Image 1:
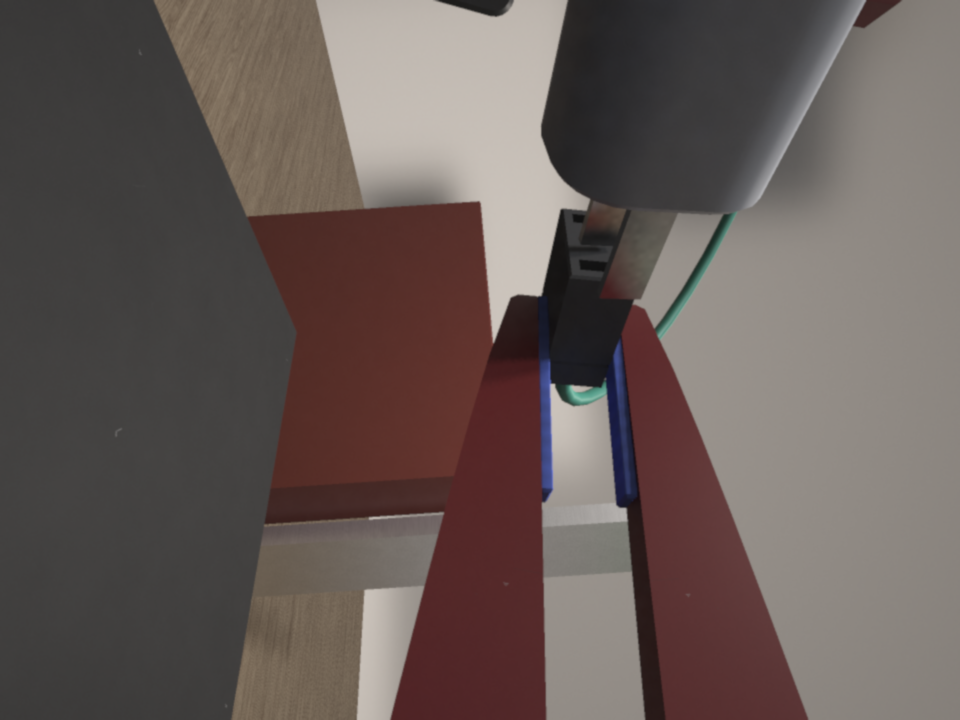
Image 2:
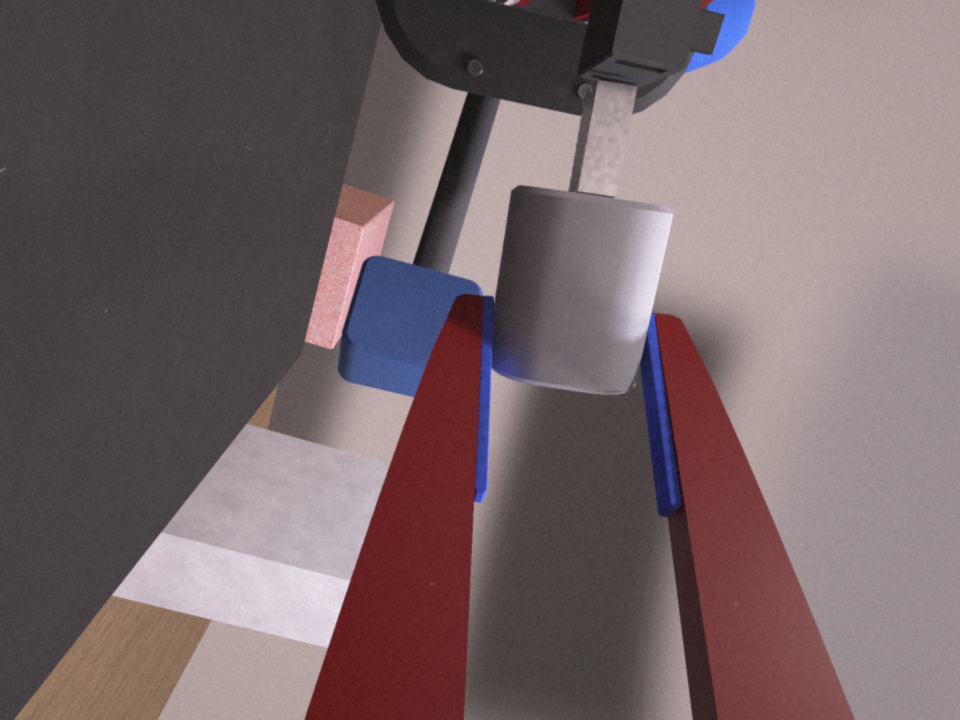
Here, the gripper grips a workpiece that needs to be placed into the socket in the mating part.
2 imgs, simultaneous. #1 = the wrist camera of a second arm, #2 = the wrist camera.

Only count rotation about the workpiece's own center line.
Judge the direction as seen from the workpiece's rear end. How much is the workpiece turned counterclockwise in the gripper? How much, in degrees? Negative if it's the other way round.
+4

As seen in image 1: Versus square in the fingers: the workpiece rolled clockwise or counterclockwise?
counterclockwise

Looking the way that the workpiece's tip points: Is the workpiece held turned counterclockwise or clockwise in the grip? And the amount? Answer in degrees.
counterclockwise, 4 deg
